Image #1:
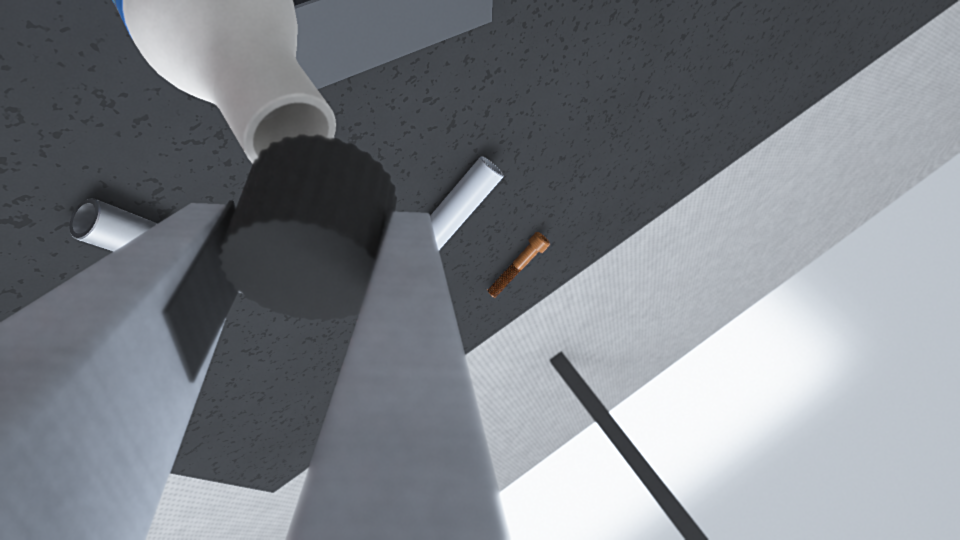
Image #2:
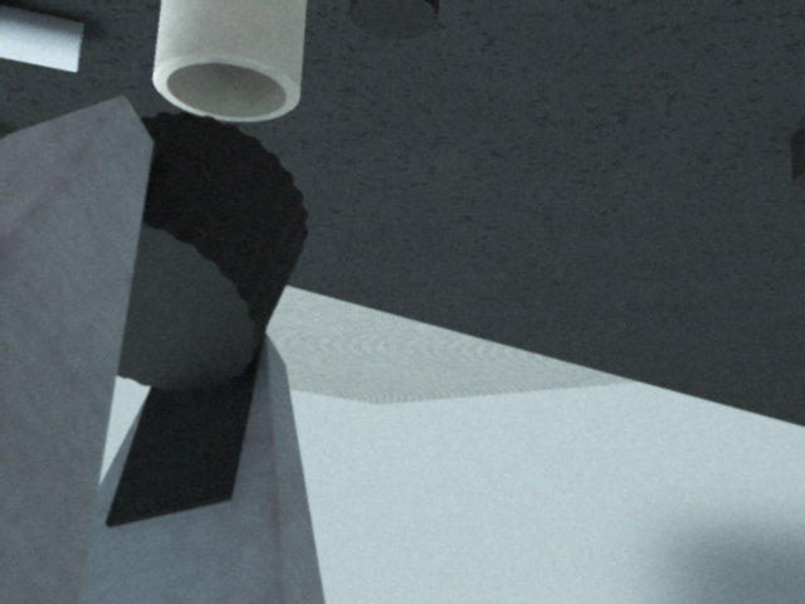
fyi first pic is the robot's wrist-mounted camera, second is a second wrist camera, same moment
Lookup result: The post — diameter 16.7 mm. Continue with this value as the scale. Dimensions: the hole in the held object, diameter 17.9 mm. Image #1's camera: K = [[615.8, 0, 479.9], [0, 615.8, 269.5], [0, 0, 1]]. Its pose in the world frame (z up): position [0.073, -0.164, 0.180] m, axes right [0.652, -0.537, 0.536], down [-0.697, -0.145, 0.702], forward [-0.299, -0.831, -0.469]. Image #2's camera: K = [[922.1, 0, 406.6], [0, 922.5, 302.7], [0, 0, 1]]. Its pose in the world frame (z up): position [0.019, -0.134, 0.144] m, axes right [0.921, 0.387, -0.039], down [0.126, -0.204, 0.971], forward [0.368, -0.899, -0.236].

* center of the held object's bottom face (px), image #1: [325, 191]
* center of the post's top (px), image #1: [292, 136]
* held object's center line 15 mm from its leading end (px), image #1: [306, 261]
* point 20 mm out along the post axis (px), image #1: [341, 211]
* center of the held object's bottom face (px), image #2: [206, 203]
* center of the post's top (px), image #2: [227, 91]
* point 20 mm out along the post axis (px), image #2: [211, 258]
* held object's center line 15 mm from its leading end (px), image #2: [152, 292]
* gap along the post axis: 13.5 mm
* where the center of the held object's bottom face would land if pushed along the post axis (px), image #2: [217, 93]
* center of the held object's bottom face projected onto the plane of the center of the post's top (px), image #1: [292, 141]
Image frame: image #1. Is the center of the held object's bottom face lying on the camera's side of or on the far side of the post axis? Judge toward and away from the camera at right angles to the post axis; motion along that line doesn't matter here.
far side
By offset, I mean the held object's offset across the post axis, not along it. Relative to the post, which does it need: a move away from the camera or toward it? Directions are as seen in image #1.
toward
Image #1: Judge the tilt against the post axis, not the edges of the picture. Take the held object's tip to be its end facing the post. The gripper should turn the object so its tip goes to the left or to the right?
So the tip goes to the left.
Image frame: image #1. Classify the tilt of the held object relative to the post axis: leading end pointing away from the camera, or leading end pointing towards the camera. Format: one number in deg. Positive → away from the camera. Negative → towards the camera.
13
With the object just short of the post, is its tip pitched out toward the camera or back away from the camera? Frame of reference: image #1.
Back away from the camera
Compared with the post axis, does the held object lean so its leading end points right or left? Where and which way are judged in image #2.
right
